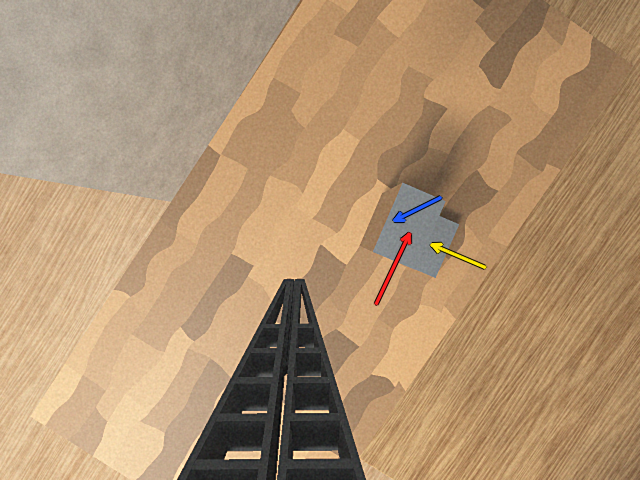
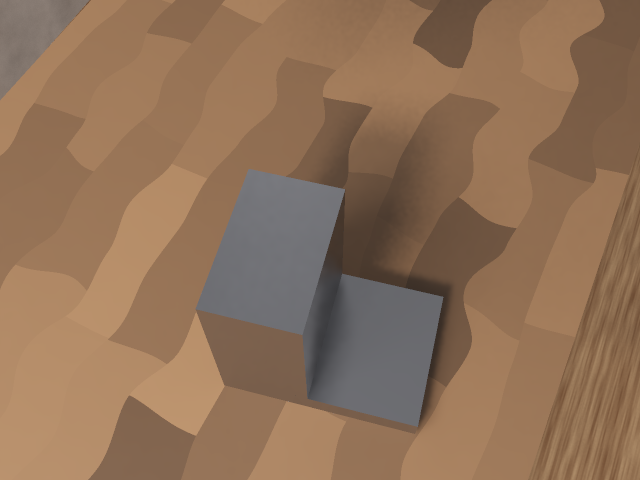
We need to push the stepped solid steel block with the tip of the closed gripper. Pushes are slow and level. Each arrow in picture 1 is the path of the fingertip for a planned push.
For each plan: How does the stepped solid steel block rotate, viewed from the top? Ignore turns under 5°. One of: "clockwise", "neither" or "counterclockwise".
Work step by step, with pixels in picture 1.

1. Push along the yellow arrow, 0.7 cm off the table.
Center of mass: [401, 229]
Path: [484, 267] to [432, 244]
The line of the push goes through the center of mass.
That leaves almost no lever to turn it.
Answer: neither
